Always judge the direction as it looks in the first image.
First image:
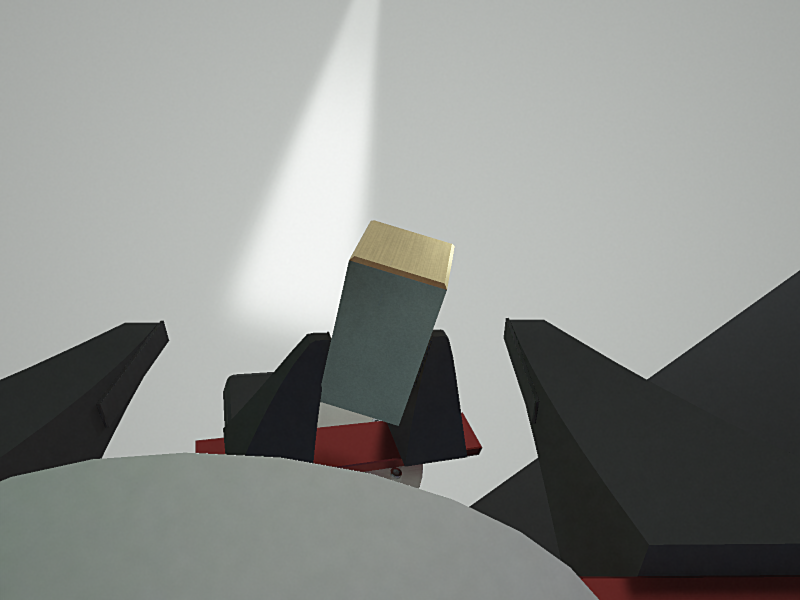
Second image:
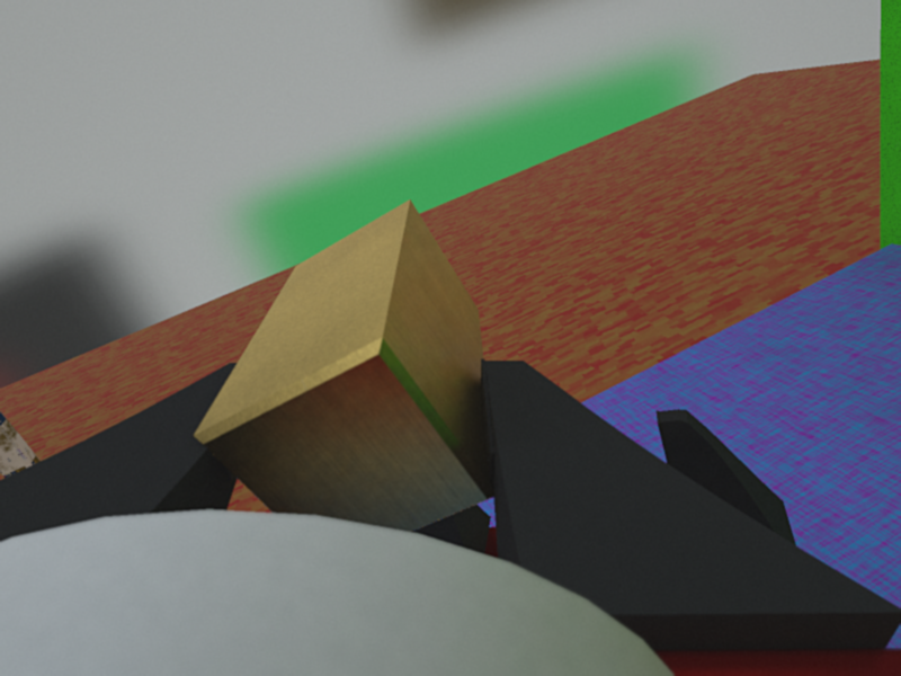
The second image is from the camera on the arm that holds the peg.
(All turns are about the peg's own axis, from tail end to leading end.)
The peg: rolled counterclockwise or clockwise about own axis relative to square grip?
clockwise
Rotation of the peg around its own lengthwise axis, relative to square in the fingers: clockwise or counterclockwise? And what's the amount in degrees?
30° clockwise
